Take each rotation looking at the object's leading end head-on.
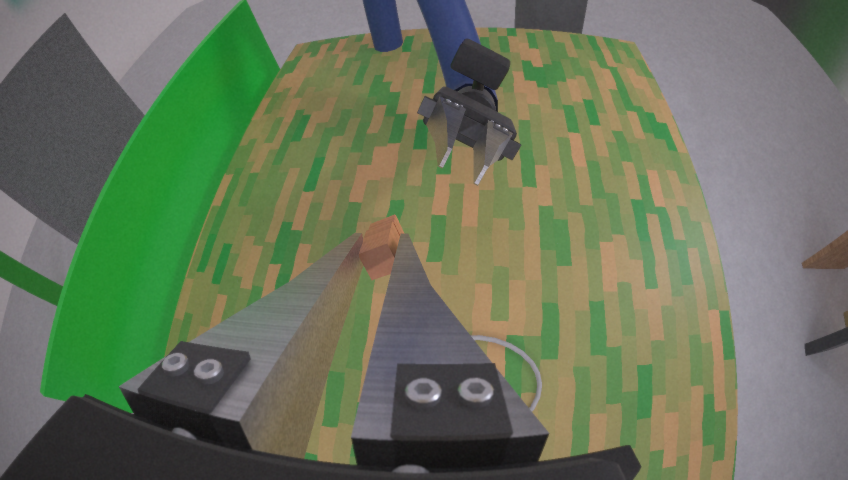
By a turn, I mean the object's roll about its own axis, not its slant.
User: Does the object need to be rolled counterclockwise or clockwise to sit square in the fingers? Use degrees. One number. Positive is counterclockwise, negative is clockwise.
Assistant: +22.7
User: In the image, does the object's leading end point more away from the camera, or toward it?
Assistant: Away
